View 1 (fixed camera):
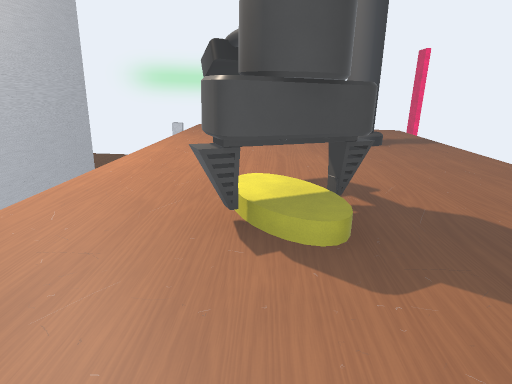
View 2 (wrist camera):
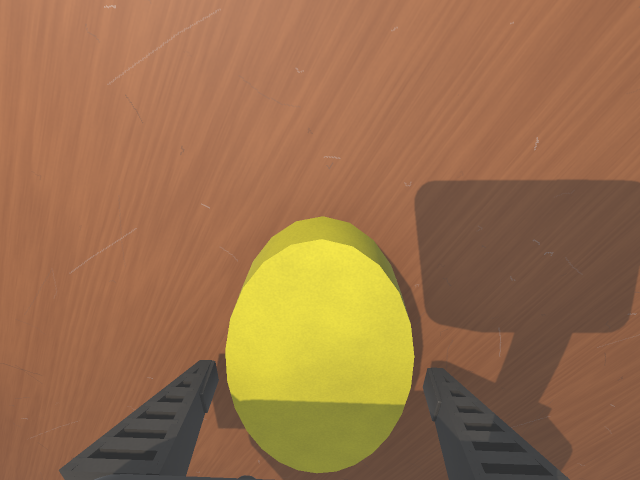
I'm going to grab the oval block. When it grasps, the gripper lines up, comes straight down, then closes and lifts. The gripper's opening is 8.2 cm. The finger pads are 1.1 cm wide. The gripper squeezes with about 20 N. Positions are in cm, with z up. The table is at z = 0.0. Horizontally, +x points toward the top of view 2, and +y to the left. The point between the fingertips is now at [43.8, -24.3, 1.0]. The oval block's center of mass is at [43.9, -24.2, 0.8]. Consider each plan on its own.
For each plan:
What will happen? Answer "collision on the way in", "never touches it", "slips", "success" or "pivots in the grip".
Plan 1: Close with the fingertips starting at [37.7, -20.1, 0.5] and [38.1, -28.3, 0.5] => slips
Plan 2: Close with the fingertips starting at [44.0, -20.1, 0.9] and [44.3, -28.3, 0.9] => success
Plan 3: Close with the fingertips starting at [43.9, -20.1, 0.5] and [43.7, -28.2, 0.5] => success
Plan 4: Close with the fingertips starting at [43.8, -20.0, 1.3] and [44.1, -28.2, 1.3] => success
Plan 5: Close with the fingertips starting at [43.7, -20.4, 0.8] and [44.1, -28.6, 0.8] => success
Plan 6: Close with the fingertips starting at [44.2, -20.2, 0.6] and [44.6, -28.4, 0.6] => success
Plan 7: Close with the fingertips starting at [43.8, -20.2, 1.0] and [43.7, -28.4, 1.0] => success
